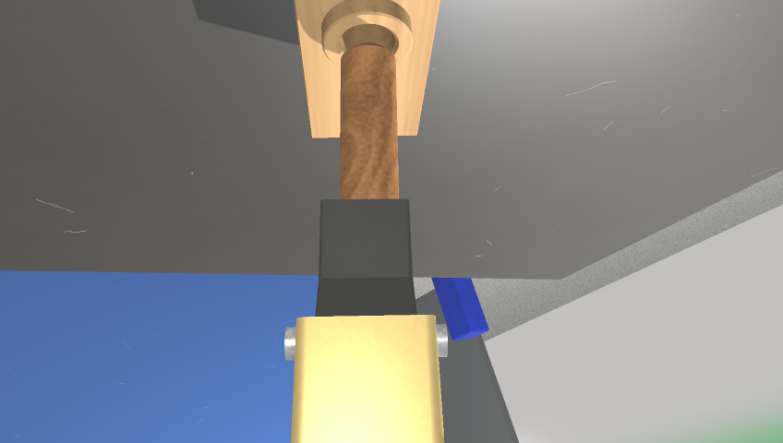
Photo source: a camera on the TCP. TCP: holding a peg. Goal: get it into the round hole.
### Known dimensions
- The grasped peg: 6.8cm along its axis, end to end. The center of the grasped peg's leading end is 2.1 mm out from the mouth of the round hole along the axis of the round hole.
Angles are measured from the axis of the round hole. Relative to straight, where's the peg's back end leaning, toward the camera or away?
It's leaning away from the camera.
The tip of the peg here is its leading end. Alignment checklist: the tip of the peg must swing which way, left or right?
left
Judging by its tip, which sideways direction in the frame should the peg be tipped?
Left
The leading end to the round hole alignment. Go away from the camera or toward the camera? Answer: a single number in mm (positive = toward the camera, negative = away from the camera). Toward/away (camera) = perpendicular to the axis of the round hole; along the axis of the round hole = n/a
0.0
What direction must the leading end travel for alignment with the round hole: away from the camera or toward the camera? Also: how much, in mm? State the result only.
0.0 mm
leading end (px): (368, 53)
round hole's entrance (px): (367, 45)
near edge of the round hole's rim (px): (366, 26)
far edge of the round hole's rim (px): (368, 63)
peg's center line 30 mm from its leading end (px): (369, 186)
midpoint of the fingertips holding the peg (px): (365, 226)
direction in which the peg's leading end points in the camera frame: [-0.02, -0.95, 0.31]
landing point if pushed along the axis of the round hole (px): (367, 45)
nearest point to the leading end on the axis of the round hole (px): (368, 53)
